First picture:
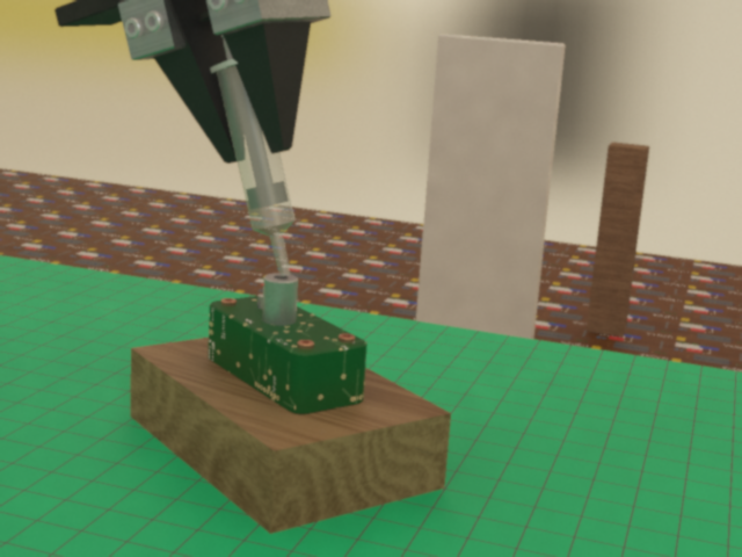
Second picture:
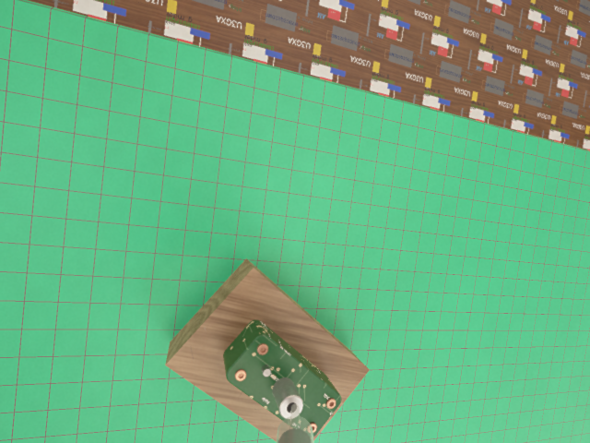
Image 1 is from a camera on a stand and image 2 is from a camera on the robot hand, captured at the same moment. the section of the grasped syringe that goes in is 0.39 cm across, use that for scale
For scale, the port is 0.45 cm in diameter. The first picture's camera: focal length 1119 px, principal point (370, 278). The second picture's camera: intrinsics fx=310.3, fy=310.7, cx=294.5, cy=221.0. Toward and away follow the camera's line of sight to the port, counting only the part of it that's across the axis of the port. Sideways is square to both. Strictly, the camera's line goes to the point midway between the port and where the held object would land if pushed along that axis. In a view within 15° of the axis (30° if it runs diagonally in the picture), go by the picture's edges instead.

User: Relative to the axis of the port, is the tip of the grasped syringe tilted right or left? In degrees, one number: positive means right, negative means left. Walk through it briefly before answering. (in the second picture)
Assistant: Tip at (295, 407)
10 mm back along its center line: (295, 423)
If it were straight, that would be at (302, 424)
The difference has a component of 6.7 px left
At about 2.77 px/mm, that's 6.7 / 2.77 = 2.4 mm
Its back end leans asin(2.4 / 10) = 14° that way, so its tip points right
So: 14

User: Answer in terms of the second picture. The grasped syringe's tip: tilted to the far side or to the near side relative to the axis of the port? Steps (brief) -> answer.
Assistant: Tip at (295, 407)
10 mm back along its center line: (295, 423)
If it were straight, that would be at (302, 424)
The difference has a component of 4.3 px to the near side
At about 2.31 px/mm, that's 4.3 / 2.31 = 1.9 mm
Its back end leans asin(1.9 / 10) = 11° that way, so its tip points to the far side
So: far side

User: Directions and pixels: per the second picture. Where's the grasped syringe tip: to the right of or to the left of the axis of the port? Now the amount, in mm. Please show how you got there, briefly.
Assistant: Tip at (295, 407), port at (291, 407)
Gap along the axis ≈ 0.6 mm
Pushed straight in, it lands at (294, 406)
Its miss has a component of 3.1 px right
Scale that way ≈ 2.54 px/mm
Offset = 3.1 / 2.54 = 1.2 mm
So: right, 1.2 mm
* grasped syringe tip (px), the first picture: (285, 275)
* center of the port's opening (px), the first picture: (281, 277)
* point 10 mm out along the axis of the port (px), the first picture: (282, 244)
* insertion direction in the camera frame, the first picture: [-0.06, 0.96, 0.26]
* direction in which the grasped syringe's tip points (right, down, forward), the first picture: [0.21, 0.97, 0.12]
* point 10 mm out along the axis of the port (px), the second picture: (299, 425)
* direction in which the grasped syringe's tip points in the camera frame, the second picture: [0.00, 0.00, 1.00]
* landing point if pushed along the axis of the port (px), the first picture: (285, 277)

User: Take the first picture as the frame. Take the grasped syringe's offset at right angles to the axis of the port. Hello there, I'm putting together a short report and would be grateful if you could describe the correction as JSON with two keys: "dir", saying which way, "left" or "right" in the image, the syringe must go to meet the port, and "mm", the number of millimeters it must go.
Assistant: {"dir": "left", "mm": 1.2}

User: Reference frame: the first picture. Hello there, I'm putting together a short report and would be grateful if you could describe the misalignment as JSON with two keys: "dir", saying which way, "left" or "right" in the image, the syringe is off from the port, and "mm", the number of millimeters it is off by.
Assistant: {"dir": "right", "mm": 1.2}
